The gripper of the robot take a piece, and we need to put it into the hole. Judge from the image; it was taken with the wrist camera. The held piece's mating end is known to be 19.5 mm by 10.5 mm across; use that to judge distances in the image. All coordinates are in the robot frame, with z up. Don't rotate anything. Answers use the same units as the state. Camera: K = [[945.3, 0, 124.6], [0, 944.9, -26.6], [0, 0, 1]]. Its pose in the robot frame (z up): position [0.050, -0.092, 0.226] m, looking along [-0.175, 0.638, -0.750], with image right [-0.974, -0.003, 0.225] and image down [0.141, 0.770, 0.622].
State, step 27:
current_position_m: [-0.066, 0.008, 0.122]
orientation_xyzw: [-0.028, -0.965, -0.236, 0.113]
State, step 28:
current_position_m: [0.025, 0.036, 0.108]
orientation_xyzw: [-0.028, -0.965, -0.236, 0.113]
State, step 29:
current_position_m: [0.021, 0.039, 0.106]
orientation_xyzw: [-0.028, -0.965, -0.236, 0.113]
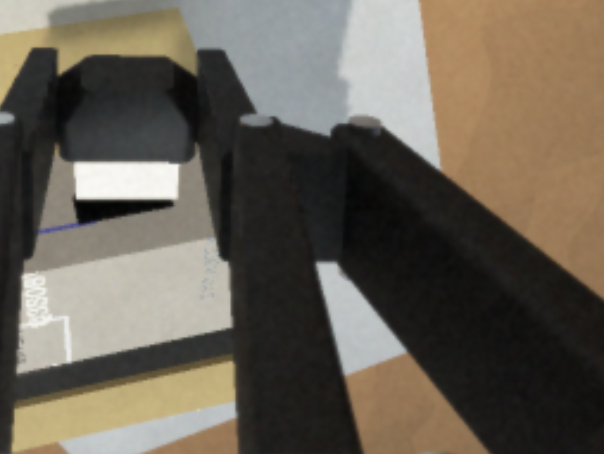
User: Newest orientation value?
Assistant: [-0.028, -0.965, -0.236, 0.113]
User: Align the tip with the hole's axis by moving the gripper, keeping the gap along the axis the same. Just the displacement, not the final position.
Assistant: [0.000, 0.000, -0.004]
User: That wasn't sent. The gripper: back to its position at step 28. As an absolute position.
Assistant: [0.025, 0.036, 0.108]
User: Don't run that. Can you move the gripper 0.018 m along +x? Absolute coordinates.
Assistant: [0.039, 0.039, 0.106]
